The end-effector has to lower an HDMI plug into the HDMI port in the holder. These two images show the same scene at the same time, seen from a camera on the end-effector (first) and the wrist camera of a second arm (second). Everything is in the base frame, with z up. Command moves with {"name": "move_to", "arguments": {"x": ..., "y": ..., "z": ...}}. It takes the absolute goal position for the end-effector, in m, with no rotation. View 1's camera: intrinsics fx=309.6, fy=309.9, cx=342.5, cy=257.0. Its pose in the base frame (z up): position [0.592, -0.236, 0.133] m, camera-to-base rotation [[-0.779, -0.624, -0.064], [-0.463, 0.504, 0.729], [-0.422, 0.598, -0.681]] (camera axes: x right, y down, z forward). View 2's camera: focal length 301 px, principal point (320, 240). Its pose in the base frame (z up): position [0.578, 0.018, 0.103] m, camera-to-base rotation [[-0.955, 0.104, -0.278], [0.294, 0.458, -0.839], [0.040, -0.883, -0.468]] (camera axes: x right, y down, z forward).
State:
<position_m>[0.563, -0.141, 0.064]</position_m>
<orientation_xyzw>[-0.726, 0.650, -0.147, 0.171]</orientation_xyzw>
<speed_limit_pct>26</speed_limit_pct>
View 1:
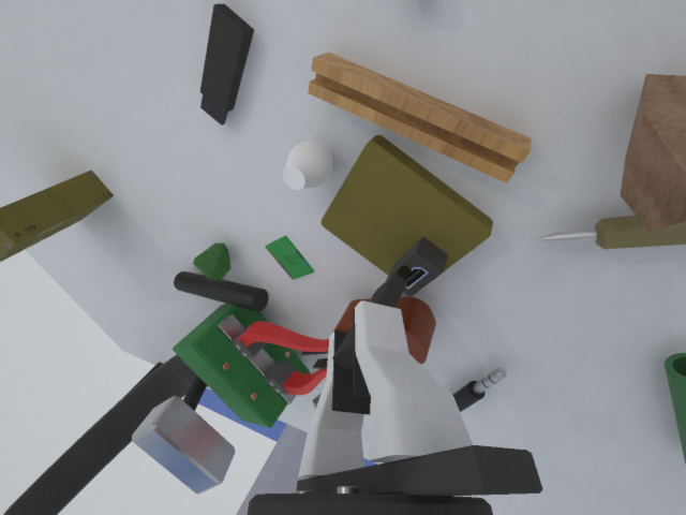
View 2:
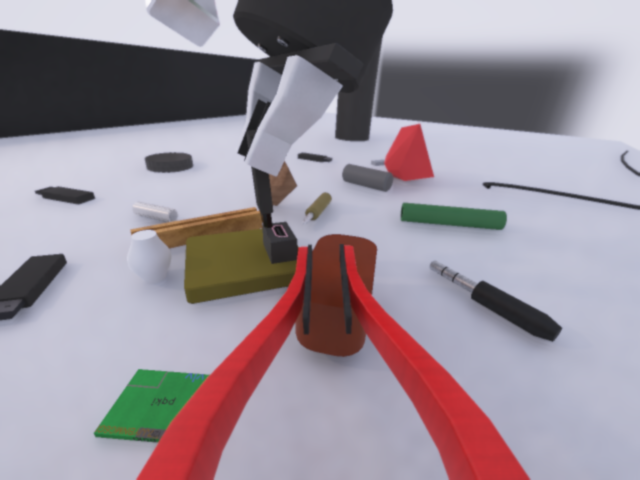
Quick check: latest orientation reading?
[-0.726, 0.650, -0.147, 0.171]
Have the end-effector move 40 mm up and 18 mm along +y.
{"name": "move_to", "arguments": {"x": 0.563, "y": -0.123, "z": 0.104}}
